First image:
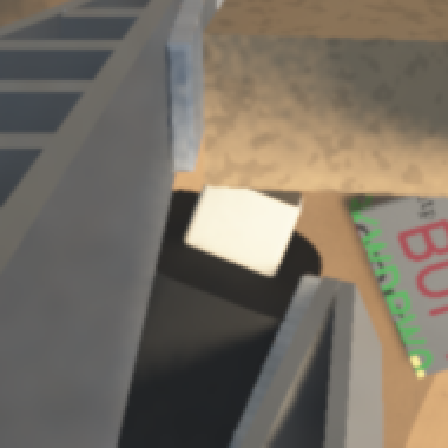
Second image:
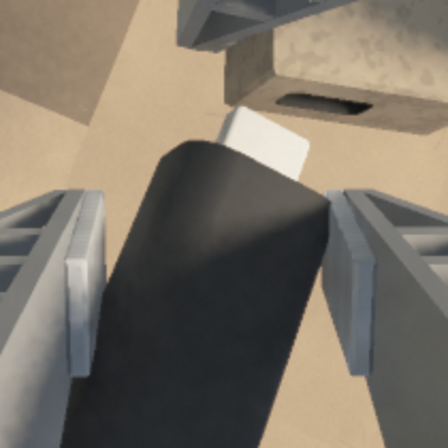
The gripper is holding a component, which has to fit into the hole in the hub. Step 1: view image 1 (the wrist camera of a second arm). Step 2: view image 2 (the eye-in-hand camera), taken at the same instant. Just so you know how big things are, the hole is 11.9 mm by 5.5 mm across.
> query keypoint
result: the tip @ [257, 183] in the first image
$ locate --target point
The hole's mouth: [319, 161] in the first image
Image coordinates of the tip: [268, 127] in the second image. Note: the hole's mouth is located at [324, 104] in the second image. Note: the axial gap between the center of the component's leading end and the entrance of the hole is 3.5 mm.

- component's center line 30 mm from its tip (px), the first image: [167, 412]
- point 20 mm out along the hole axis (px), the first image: [319, 336]
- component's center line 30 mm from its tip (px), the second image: [180, 359]
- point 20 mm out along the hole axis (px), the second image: [326, 265]
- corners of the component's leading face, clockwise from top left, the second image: [227, 113], [240, 104], [310, 142], [296, 149]
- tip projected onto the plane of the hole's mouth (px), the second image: [269, 100]
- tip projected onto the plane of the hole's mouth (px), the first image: [257, 152]
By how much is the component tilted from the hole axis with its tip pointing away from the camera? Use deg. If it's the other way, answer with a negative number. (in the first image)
-4
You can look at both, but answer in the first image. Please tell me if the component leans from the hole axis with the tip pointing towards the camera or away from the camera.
towards
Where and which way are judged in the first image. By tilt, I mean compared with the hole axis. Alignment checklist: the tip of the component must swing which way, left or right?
left
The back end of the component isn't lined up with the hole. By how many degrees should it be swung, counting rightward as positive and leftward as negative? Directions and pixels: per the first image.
+20°
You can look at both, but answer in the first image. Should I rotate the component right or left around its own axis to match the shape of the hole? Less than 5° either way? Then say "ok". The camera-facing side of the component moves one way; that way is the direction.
ok
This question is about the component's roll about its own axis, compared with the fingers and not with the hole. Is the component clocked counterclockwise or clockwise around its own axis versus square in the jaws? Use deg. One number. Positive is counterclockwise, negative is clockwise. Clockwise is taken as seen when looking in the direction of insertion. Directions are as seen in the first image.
-22
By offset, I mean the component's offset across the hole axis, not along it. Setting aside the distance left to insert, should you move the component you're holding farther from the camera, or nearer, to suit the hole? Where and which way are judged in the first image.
Nearer
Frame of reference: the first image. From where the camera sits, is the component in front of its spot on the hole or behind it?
behind
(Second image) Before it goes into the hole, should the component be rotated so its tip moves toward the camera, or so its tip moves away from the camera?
It should be rotated so its tip moves toward the camera.
